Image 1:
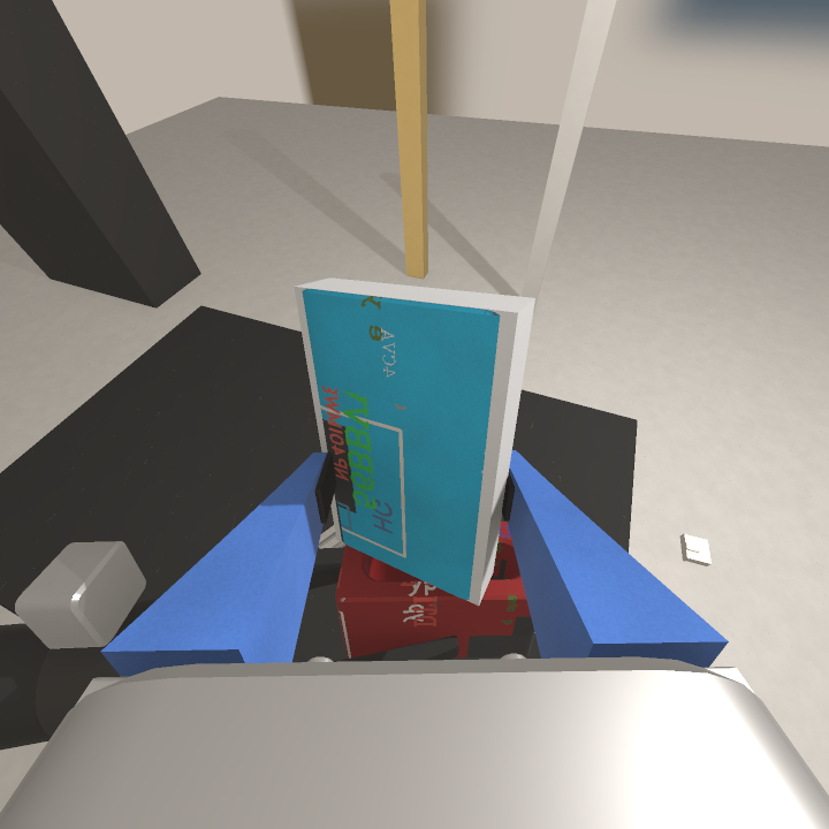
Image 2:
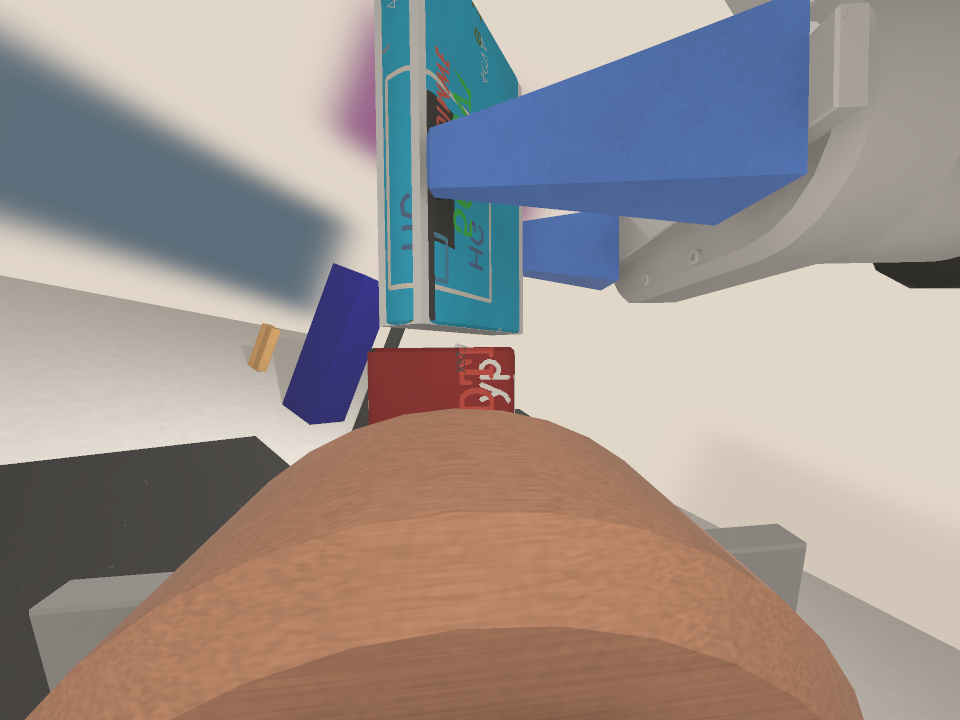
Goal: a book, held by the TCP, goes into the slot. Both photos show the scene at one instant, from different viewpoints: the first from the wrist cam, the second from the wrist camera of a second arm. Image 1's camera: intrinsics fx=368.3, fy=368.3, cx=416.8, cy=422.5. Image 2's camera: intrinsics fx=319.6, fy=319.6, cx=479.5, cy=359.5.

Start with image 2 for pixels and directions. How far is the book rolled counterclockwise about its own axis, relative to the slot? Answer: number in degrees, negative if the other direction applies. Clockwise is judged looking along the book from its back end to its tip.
-29
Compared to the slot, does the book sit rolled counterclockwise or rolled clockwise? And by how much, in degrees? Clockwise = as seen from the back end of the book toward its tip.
29° clockwise
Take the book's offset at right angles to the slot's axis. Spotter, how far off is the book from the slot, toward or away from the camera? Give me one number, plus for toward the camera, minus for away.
+16.0 mm
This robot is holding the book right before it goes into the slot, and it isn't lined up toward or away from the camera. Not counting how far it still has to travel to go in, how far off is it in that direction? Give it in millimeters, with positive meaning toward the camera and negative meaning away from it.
+16.0 mm
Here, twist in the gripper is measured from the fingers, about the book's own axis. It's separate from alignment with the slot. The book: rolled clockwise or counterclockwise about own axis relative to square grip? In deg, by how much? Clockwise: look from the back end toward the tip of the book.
29° clockwise
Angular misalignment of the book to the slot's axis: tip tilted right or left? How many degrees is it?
0°
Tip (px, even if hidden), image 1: (410, 554)
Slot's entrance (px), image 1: (443, 558)
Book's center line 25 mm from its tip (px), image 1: (409, 514)
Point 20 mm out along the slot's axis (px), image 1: (445, 528)
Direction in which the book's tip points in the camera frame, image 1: [0.01, 0.86, 0.51]
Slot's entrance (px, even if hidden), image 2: (460, 348)
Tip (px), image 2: (465, 330)
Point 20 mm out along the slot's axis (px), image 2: (460, 303)
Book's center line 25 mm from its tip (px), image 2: (464, 266)
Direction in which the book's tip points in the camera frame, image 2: [0.01, 1.00, 0.02]
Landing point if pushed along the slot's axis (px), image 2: (465, 348)
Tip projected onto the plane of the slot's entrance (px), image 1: (410, 564)
